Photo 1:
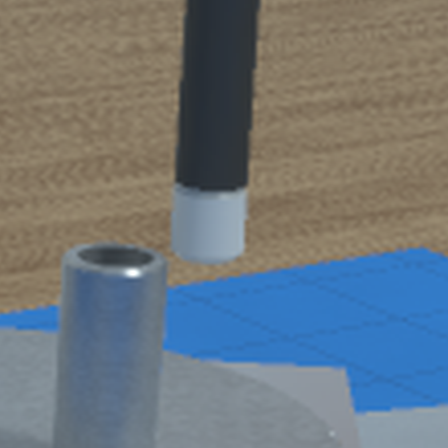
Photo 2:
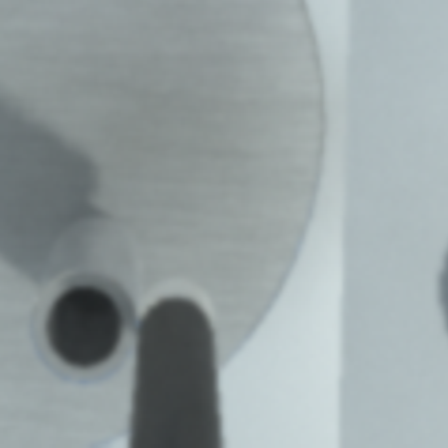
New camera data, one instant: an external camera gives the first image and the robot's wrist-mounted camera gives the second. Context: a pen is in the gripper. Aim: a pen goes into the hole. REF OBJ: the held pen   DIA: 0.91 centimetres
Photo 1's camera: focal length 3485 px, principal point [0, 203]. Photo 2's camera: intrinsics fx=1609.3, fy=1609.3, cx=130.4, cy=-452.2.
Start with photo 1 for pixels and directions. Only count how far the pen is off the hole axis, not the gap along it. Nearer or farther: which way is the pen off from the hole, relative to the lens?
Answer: Farther

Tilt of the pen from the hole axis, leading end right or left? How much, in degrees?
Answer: 0 degrees

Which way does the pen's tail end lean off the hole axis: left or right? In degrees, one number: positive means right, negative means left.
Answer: 0
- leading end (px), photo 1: [206, 256]
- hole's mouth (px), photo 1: [115, 256]
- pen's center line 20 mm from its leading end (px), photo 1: [216, 100]
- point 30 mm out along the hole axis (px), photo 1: [129, 20]
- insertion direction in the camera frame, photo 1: [-0.05, 0.96, 0.26]
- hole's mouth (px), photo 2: [84, 326]
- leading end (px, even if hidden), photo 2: [175, 315]
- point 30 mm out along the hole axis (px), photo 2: [68, 407]
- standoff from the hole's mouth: 0.1 mm
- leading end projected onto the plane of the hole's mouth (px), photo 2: [175, 315]
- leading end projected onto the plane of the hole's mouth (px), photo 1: [206, 257]

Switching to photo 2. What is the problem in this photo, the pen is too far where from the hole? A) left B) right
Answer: B

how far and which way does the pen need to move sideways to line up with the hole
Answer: 11.3 mm left
